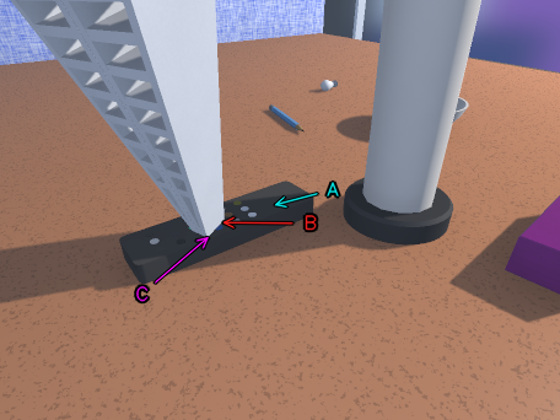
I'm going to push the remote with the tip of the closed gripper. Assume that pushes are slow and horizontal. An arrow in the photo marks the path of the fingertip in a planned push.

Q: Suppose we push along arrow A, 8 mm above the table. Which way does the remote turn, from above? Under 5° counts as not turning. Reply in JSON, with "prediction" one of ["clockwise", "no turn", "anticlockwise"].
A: {"prediction": "no turn"}
